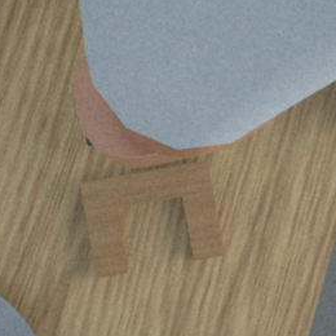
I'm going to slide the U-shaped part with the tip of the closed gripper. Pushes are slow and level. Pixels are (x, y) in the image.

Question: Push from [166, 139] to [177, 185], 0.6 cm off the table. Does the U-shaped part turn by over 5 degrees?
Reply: Yes
